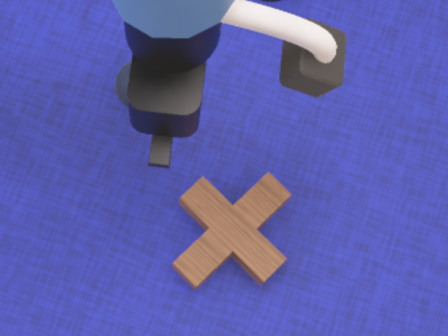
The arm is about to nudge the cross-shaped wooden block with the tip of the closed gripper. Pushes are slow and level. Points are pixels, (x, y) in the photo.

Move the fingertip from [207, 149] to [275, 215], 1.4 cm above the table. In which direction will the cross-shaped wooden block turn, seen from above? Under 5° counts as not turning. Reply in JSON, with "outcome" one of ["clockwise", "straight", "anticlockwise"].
{"outcome": "clockwise"}
